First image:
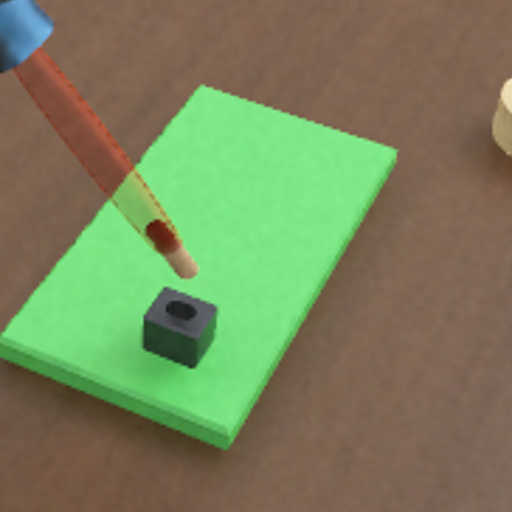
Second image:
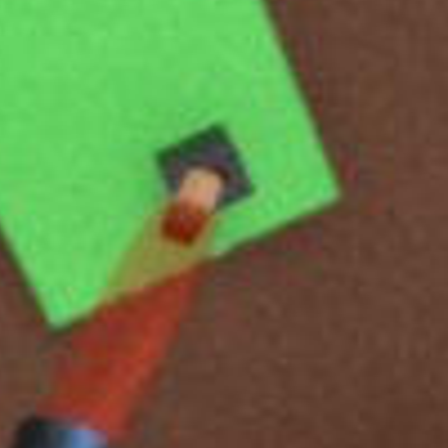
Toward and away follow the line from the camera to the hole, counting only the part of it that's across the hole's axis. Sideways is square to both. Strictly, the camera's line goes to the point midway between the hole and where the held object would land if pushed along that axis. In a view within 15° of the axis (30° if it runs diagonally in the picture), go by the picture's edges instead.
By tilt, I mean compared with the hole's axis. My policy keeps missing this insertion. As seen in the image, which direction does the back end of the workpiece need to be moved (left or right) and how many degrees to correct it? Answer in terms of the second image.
Right, 34 degrees
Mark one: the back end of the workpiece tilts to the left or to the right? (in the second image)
left
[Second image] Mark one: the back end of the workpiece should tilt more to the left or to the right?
right
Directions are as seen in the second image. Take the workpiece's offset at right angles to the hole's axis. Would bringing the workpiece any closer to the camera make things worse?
Yes
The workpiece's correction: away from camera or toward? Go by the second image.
Away from the camera.
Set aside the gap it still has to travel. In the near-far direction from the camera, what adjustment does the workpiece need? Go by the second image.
Move it farther from the camera.
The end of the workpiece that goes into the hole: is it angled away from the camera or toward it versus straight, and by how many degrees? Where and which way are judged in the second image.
Toward the camera, 8°
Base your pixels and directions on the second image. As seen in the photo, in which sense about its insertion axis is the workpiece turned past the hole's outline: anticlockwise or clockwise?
clockwise
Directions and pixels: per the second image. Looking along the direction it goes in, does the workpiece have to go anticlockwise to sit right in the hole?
Yes
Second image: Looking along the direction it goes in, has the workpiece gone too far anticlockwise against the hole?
No
